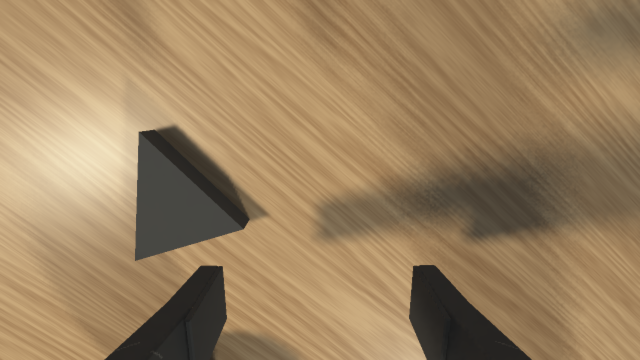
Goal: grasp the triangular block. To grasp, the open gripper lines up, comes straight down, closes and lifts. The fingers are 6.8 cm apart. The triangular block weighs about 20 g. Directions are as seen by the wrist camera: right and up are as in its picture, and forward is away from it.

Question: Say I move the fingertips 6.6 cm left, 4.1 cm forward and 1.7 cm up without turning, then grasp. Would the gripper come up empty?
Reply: No

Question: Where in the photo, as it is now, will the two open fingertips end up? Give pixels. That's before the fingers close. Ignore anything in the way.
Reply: [118, 228] and [254, 228]

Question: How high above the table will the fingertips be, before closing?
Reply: 0.7 cm

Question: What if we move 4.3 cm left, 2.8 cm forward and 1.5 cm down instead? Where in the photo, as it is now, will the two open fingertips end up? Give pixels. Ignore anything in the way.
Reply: [151, 302] and [299, 302]

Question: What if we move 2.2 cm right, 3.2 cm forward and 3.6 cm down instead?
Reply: [292, 344] and [436, 343]

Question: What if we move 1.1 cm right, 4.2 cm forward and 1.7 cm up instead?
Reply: [273, 227] and [407, 227]

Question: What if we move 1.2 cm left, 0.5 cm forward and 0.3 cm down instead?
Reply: [199, 296] and [376, 296]
